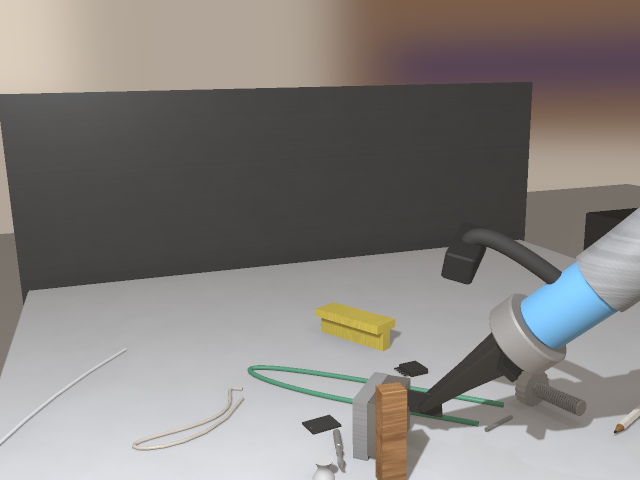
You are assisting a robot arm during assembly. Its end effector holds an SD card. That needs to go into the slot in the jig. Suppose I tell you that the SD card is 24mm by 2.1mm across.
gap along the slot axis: 0.2 mm
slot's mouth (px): [408, 399]
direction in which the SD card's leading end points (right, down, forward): [-0.90, -0.09, 0.43]
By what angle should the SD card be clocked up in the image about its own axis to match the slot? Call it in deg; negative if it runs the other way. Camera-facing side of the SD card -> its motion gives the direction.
12
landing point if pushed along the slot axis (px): [408, 400]
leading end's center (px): [408, 400]
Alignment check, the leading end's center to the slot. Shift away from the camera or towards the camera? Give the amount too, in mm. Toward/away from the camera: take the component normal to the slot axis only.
Hard to tell from this view: probably between 10.0 mm towards and 7.0 mm away. I'd look again from closer, or from another side.
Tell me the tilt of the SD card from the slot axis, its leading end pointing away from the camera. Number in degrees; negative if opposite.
2
